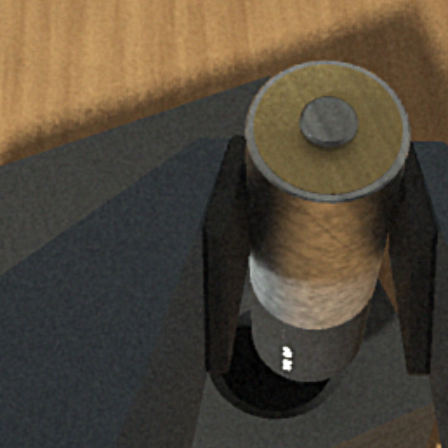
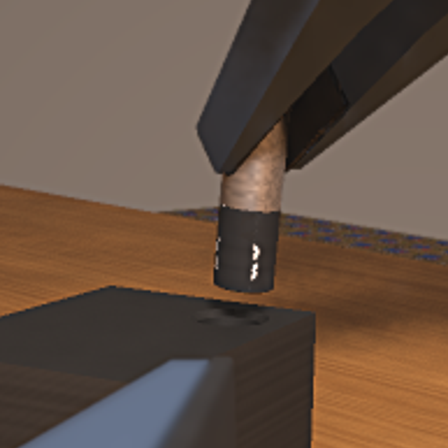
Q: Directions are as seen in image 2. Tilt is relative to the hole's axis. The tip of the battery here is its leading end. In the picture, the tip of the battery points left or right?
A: left
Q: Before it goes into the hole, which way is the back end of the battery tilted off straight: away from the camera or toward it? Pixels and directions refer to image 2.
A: The back end is tilted 3° toward the camera.
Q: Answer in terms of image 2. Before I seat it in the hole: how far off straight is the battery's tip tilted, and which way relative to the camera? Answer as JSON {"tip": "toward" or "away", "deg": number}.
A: {"tip": "away", "deg": 3}
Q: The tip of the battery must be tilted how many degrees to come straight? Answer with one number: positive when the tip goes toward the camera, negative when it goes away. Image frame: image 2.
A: +3°
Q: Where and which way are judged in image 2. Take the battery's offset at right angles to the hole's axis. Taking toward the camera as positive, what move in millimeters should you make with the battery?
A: 2.5 mm
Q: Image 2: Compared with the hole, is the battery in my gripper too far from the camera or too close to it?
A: It's too far from the camera.
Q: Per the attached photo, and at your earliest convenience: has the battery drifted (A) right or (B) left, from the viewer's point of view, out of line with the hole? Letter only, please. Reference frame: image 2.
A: A
